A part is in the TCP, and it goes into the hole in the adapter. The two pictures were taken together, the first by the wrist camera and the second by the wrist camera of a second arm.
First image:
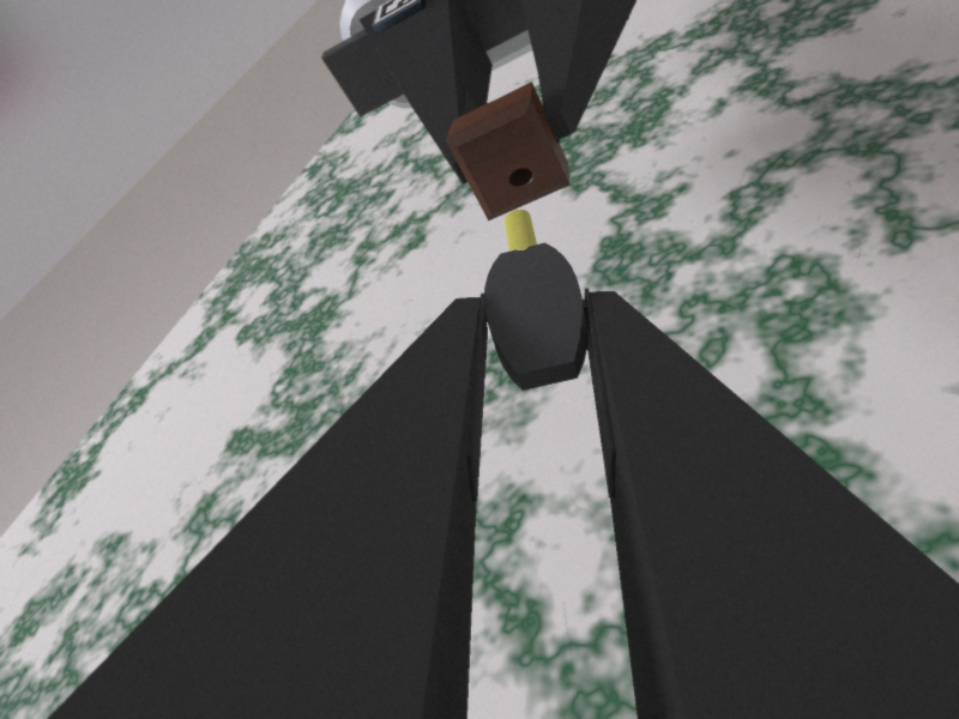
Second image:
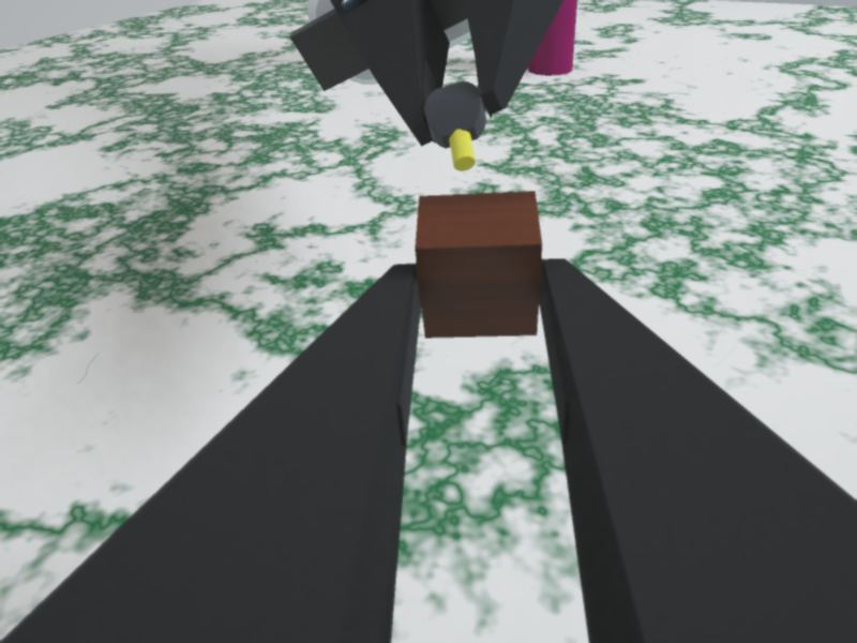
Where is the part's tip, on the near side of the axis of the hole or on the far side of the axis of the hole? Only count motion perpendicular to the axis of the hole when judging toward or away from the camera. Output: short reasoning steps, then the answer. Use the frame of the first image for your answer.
The first image: tip at (517, 217), hole at (520, 177)
The second image: tip at (464, 163), hole at (471, 249)
Let g be the gap along the axis, d the offset away from the first image's camera, and s the offset to the right in the first image
s ≈ 0.0 mm
In the first image it looks 7.0 mm out along the axis: 0.35 g + 0.94 d = 7.0
In the second image it looks 17.8 mm out along the axis: 0.63 g - 0.67 d - 0.4 s = 17.8
Solving: g = 25.9 mm, d = -2.2 mm
So: near side
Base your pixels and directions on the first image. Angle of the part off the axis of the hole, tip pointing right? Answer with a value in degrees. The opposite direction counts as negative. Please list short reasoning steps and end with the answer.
Tip at (517, 217)
30 mm back along its center line: (535, 312)
If it were straight, that would be at (509, 300)
The difference has a component of 26.5 px right
At about 6.86 px/mm, that's 26.5 / 6.86 = 3.9 mm
Its tail end leans asin(3.9 / 30) = 7° that way, so its tip points left
So: -7
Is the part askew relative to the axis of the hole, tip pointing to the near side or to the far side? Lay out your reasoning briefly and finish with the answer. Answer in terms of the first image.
Tip at (517, 217)
30 mm back along its center line: (535, 312)
If it were straight, that would be at (509, 300)
The difference has a component of 10.7 px to the far side
At about 5.96 px/mm, that's 10.7 / 5.96 = 1.8 mm
Its tail end leans asin(1.8 / 30) = 3° that way, so its tip points to the near side
So: near side
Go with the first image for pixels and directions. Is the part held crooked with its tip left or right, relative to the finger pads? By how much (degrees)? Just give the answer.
left, 5 degrees
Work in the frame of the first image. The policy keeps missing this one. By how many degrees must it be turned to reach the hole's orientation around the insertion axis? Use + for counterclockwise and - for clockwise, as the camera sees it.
13°
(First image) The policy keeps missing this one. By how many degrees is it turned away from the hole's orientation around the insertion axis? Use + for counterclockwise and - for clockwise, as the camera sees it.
-13°
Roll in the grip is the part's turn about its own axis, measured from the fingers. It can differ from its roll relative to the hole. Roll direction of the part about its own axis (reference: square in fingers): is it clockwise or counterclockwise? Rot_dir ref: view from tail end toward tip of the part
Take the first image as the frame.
counterclockwise
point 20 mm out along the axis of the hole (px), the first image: (517, 215)
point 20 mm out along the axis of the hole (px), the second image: (470, 187)
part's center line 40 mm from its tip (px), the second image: (452, 97)
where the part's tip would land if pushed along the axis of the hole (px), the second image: (465, 241)
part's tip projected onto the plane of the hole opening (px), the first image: (521, 167)
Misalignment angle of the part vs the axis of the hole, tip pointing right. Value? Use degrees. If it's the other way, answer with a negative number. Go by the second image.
5
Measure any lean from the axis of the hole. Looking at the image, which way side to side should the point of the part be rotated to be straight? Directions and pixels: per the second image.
Left
